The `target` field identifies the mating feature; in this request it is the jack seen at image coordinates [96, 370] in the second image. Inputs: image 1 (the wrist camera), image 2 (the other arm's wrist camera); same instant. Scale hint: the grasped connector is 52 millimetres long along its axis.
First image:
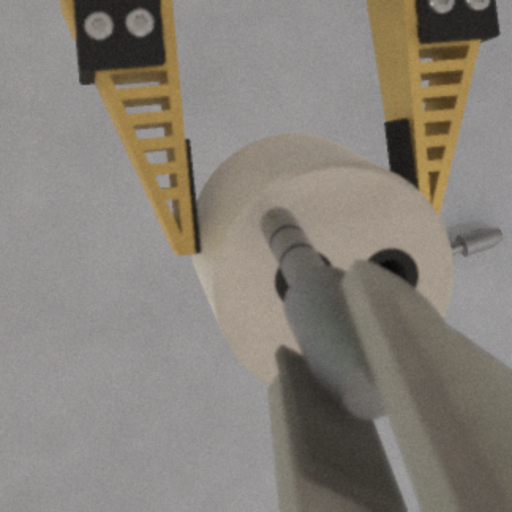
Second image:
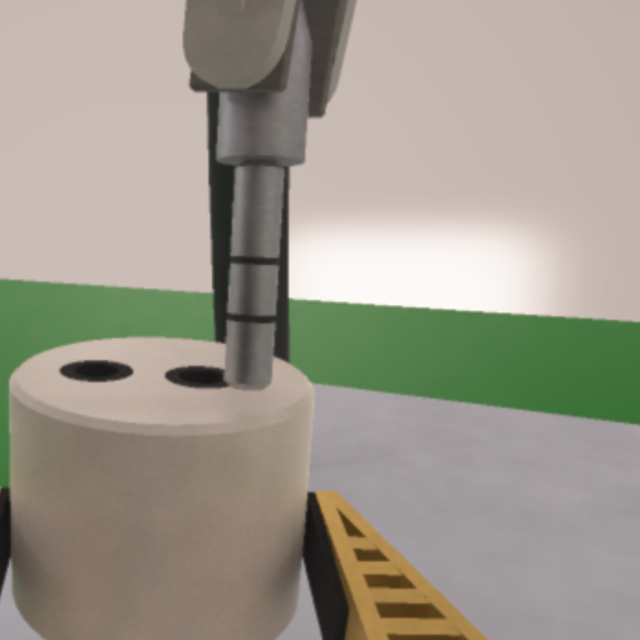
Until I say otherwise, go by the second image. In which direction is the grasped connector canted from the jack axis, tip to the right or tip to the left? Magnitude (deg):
Left, 1°

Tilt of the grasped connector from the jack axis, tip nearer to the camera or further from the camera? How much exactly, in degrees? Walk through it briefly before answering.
If it were straight, the grasped connector would be seen about 72° from end-on
It's seen about 80° from end-on
Its tail end leans 80 - 72 = 8° further from the camera, so its tip points nearer to the camera
So: Nearer, 8°

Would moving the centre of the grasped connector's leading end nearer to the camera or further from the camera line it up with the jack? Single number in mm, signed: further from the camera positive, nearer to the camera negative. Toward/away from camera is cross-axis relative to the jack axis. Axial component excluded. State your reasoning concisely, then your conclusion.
The second image: tip at (247, 387), jack at (96, 370)
The first image: tip at (276, 221), jack at (389, 277)
Let g be the gap along the axis, d the offset away from the second image's camera, and s the offset to the right in the second image
s ≈ 21.7 mm
In the second image it looks -2.1 mm out along the axis: 0.96 g + 0.29 d - 0.03 s = -2.1
In the first image it looks 5.8 mm across the axis (down is positive): 0.71 d + 0.71 s = 5.8
Solving: g = 2.6 mm, d = -13.5 mm
So: 13.5

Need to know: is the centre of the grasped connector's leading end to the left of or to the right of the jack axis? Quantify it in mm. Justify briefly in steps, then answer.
Tip at (247, 387), jack at (96, 370)
Gap along the axis ≈ 2.5 mm
Pushed straight in, it lands at (246, 405)
Its miss has a component of 150.2 px to the right
Scale that way ≈ 6.93 px/mm
Offset = 150.2 / 6.93 = 21.7 mm
So: Right, 21.7 mm
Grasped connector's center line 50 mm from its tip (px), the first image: (369, 382)
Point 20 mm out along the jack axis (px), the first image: (434, 317)
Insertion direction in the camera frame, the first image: [-0.14, -0.13, 0.98]
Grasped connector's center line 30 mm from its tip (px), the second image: (260, 161)
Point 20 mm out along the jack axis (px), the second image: (98, 241)
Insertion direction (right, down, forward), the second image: [-0.03, 0.98, 0.21]
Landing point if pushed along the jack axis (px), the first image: (273, 218)
